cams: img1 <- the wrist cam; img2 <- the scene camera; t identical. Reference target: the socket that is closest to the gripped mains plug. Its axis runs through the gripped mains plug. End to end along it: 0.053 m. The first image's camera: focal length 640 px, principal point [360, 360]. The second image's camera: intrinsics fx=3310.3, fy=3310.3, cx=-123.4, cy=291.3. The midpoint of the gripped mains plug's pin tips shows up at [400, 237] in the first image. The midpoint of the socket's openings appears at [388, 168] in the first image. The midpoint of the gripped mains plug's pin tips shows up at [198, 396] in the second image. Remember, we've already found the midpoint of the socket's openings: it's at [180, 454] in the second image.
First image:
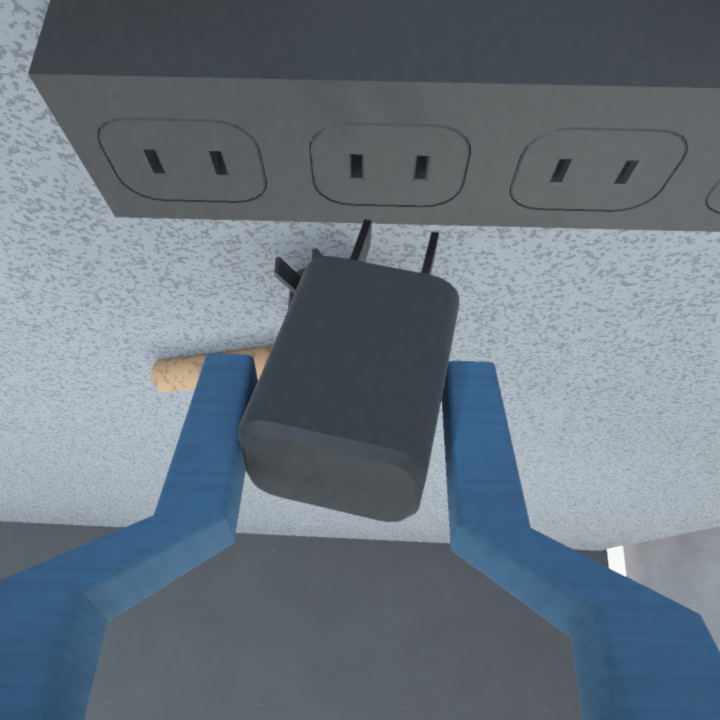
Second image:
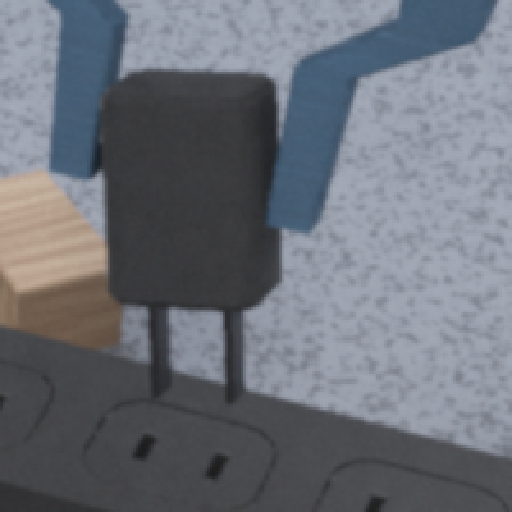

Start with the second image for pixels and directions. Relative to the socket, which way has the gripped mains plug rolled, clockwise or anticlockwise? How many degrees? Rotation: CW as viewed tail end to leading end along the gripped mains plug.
Clockwise, 0.2°
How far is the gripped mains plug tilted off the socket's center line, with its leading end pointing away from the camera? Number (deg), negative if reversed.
-18.7
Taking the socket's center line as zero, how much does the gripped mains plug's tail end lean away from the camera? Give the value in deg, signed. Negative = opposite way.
+18.7
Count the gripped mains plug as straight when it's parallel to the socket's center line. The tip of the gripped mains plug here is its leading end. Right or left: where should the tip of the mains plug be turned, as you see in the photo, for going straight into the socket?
left
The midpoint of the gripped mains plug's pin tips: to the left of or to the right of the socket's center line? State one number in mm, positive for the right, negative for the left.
+1.9
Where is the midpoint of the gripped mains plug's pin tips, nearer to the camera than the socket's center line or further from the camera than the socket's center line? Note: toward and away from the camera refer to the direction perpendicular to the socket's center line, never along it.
Nearer
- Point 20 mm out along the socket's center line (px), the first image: [387, 257]
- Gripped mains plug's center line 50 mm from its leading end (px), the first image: [333, 463]
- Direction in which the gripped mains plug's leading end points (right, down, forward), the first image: [0.23, -0.76, 0.61]
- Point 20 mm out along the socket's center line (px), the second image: [189, 360]
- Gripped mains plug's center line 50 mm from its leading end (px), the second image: [189, 100]
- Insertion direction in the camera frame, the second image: [-0.02, 0.81, 0.59]
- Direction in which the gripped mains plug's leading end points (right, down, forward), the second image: [0.06, 0.96, 0.29]
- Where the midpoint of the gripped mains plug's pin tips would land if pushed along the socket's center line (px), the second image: [191, 464]
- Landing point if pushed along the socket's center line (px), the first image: [401, 174]
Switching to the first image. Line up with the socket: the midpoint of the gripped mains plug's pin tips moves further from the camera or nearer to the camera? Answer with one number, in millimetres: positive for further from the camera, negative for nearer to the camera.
-1.8
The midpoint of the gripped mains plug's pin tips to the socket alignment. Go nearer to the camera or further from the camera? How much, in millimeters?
Nearer, 1.8 mm
